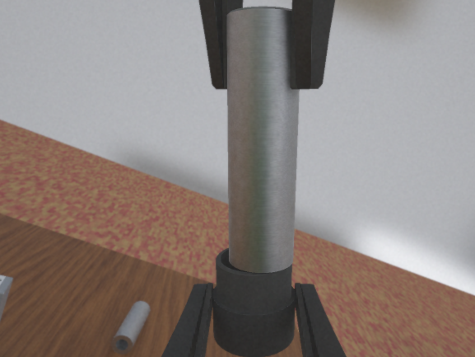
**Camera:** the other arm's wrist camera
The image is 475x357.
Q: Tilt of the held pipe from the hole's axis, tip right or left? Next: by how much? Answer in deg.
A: 0°
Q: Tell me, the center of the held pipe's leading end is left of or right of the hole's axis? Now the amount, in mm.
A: Right, 2.4 mm
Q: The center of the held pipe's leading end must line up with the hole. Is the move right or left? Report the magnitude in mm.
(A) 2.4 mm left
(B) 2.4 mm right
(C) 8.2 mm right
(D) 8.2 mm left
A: A
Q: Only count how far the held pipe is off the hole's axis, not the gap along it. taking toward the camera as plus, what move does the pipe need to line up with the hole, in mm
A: -1.7 mm
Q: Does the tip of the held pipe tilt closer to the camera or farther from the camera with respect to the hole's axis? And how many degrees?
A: Closer, 1°
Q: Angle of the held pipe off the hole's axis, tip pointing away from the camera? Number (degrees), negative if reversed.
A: -1
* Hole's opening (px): [254, 257]
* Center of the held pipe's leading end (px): [260, 258]
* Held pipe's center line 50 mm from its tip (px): [263, 109]
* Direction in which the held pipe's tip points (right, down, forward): [-0.01, 0.97, 0.25]
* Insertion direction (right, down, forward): [0.00, 0.96, 0.26]
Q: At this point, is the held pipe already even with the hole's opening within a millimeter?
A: Yes
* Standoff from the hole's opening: 0.3 mm
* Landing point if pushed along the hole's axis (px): [260, 259]
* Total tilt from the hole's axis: 1°
